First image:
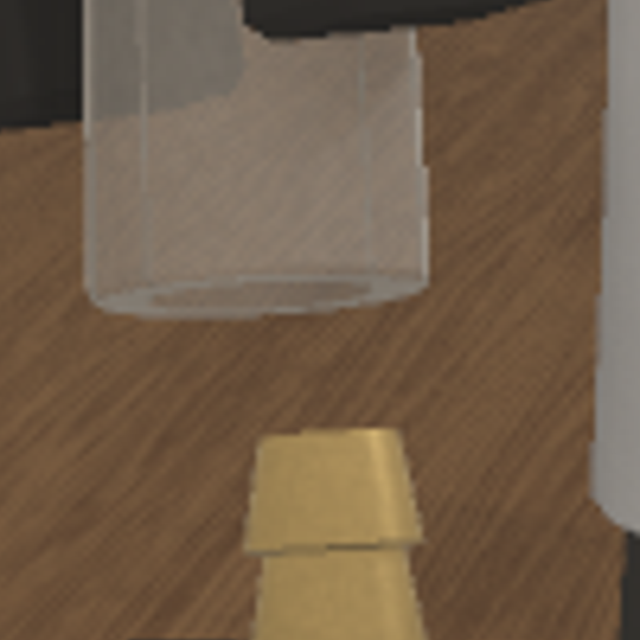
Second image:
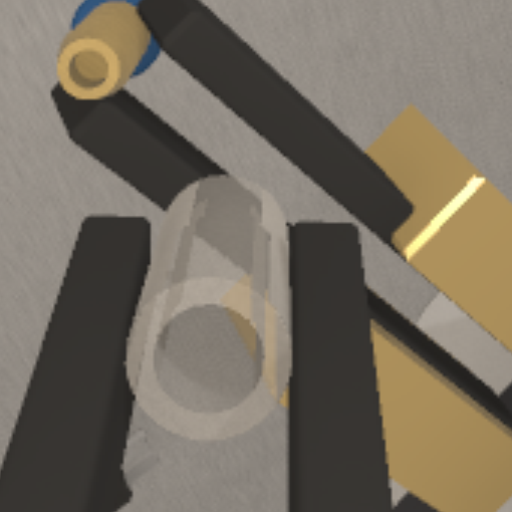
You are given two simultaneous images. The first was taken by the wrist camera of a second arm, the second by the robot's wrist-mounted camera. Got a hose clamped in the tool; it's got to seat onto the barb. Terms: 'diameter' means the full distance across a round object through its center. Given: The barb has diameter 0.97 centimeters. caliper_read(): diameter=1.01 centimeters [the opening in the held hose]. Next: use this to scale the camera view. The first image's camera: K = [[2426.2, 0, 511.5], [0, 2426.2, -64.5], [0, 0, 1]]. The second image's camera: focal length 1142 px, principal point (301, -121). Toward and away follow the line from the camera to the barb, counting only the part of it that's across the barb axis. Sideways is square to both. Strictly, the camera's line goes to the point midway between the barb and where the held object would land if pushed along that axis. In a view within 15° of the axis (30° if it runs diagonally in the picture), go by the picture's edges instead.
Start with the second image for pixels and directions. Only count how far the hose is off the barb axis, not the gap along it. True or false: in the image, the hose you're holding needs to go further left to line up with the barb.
True

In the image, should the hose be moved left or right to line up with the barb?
Left

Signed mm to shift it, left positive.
22.5 mm

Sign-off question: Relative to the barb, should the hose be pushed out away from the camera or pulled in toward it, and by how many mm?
In toward the camera, 12.0 mm

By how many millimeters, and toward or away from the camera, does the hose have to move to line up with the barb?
12.0 mm toward the camera.
